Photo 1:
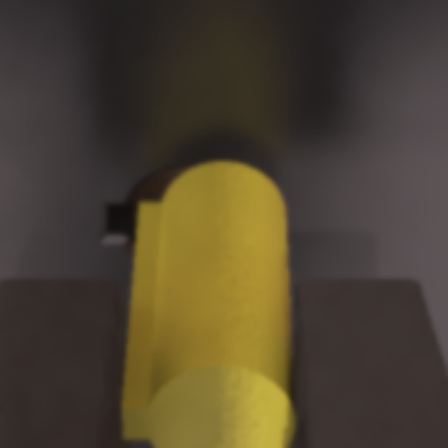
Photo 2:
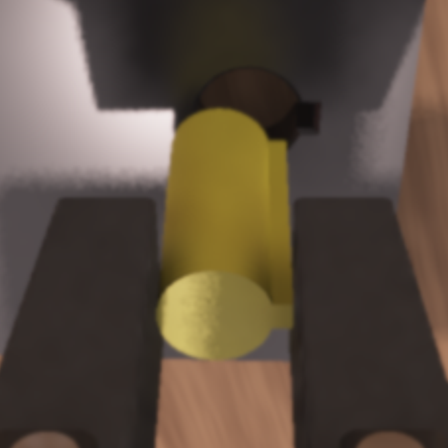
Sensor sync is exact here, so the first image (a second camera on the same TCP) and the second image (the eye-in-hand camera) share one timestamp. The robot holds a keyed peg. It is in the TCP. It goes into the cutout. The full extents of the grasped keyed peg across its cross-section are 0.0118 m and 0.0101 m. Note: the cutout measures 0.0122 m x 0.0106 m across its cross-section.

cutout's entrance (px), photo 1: (188, 225)
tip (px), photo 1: (222, 216)
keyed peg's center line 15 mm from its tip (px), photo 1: (221, 327)
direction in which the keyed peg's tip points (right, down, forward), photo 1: [0.00, -0.66, 0.75]
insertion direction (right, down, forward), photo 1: [0.00, -0.66, 0.75]
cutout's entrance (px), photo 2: (248, 116)
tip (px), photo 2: (219, 152)
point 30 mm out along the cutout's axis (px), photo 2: (249, 305)
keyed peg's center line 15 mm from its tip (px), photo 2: (217, 240)
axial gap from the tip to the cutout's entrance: 2.6 mm
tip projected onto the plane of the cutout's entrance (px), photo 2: (220, 138)
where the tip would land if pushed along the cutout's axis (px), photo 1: (223, 199)
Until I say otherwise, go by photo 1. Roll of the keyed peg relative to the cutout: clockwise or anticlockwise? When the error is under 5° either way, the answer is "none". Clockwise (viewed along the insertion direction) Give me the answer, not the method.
none
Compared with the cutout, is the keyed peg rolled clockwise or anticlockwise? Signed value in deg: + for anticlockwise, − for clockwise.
2
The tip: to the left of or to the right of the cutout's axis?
right
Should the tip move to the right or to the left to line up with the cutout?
left
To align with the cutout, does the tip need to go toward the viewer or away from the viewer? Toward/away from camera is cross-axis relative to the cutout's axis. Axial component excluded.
away
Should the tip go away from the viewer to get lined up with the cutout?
yes
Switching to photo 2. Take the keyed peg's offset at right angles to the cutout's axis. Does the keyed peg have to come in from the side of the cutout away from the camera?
Yes
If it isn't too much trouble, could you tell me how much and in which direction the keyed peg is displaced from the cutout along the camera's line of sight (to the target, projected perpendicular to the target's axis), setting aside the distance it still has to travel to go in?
2.6 mm away from the camera
